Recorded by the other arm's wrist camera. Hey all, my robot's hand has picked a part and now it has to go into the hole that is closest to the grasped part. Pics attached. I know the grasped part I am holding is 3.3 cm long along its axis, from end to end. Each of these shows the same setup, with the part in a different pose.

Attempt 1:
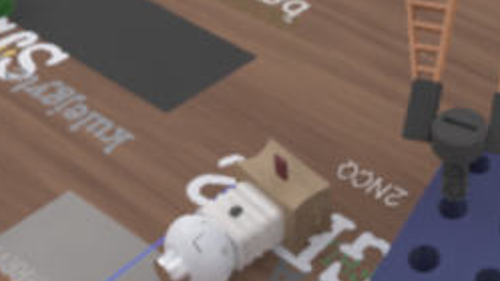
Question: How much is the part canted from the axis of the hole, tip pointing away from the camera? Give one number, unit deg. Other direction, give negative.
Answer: 0
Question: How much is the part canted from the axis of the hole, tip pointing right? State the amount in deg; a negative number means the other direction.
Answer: 0
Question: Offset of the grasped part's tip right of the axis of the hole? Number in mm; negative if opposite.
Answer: 0.0

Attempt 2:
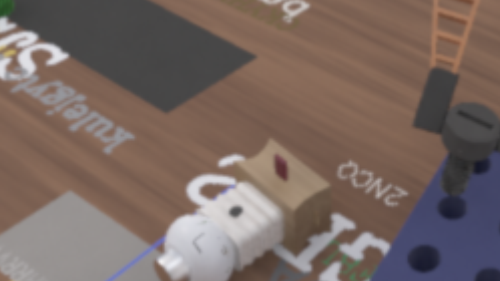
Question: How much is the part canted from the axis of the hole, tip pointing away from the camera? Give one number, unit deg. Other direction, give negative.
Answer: 1
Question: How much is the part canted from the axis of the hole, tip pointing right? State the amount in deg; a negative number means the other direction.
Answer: -10
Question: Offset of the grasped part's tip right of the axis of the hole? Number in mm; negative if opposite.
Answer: -0.7

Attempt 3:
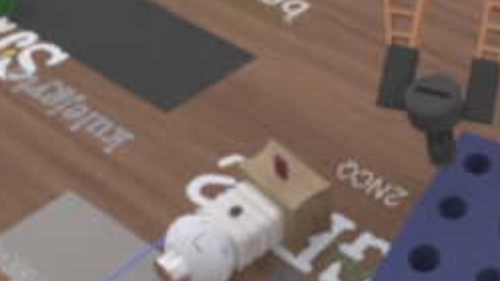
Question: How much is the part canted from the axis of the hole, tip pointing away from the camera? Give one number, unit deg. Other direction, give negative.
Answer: 5
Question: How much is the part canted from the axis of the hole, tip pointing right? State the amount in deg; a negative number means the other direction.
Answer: 9
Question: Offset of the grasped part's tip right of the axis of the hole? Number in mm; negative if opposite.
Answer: -5.0

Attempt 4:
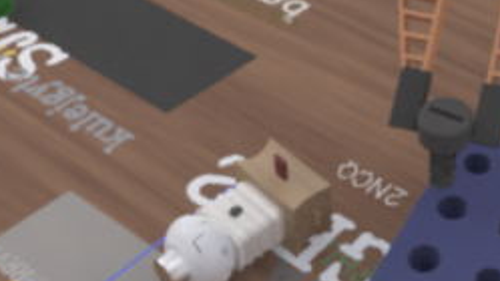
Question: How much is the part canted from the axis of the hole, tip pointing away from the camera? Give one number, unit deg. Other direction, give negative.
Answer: 2
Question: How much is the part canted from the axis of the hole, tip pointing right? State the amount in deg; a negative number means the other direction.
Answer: 0
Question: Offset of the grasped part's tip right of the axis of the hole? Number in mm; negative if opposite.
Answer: -4.8

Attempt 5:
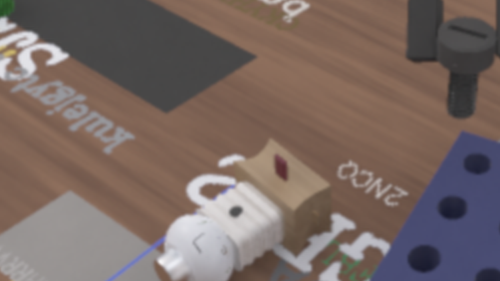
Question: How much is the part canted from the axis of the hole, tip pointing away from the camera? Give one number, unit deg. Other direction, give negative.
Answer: 0
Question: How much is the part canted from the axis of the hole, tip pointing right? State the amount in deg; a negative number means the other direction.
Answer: 0
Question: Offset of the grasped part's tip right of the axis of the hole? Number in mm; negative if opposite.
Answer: -0.2

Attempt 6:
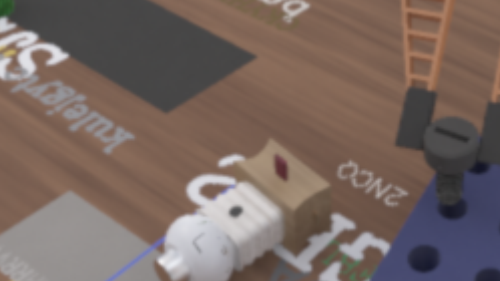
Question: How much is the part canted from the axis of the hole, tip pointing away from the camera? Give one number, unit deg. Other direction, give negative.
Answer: 6
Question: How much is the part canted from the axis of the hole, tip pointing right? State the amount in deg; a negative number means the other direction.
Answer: 1
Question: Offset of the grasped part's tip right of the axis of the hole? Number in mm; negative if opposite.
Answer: -1.7

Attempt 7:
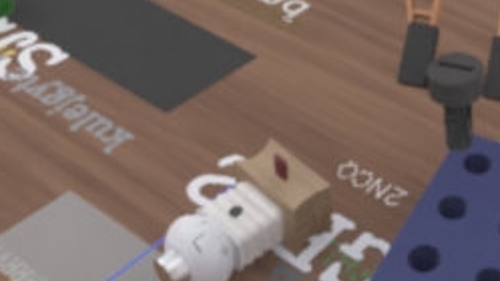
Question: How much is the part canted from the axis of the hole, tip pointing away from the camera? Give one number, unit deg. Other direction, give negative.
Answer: -3
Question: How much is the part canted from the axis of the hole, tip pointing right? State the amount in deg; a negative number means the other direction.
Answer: 6
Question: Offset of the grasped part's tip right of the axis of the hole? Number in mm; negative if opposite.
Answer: 0.4

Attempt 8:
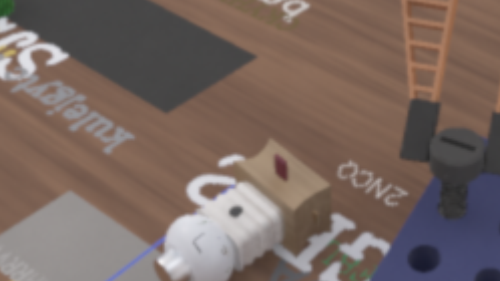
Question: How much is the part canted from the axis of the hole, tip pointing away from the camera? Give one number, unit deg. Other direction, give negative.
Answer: 0
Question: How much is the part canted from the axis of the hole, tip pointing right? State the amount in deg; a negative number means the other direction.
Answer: 0
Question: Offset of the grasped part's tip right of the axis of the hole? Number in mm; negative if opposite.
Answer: -0.1
